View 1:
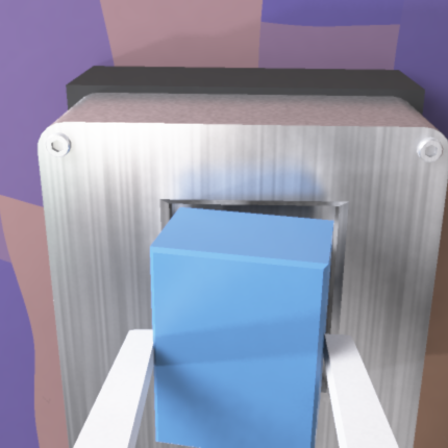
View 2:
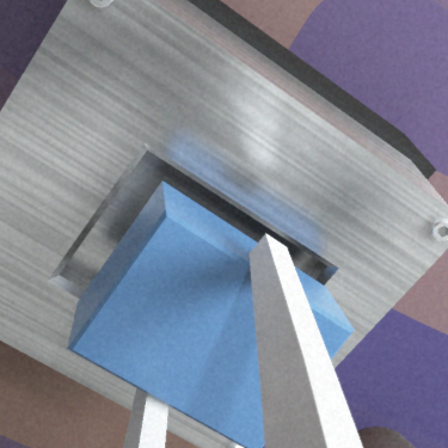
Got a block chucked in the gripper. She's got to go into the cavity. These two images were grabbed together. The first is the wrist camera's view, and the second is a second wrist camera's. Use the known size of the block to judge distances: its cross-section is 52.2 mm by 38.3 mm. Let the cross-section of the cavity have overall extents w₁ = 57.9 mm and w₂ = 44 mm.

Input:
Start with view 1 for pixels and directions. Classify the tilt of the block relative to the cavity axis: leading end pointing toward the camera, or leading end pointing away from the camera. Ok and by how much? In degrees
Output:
0 degrees
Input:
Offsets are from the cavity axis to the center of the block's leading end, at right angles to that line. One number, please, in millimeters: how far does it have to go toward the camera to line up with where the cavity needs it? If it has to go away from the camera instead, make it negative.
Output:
-4 mm
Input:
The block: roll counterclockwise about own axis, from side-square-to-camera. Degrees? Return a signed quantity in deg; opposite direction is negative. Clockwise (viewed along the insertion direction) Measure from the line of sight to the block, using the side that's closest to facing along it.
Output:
14
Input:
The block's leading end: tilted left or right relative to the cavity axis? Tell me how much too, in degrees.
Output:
10 degrees right
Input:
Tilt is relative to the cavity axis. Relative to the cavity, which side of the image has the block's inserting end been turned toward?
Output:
Right
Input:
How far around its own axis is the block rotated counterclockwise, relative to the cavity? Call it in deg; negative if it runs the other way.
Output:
-1
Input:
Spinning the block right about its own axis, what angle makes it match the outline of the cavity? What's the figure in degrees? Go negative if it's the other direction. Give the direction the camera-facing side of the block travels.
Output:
-1
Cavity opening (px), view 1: x=252, y=307
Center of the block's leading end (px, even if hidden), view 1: x=253, y=305
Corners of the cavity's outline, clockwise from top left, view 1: x=167, y=206, x=340, y=208, x=327, y=396, x=173, y=394
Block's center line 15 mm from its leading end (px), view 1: x=242, y=336
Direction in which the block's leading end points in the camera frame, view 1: [0.18, -0.34, 0.92]
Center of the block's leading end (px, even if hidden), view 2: x=203, y=292
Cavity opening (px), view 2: x=192, y=274
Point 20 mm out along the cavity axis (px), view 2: x=190, y=317
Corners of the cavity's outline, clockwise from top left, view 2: x=146, y=152, x=328, y=269, x=232, y=379, x=57, y=279
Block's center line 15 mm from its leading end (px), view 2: x=209, y=318
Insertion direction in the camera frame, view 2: [0.00, -0.37, 0.93]
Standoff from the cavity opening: 5 mm
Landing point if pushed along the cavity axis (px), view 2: x=203, y=281
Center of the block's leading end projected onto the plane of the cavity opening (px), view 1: x=252, y=295
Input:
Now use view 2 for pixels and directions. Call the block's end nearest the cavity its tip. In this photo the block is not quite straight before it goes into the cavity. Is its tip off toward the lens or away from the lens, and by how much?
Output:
Away from the lens, 8°
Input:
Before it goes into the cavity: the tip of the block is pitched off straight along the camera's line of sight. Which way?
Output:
Away from the lens
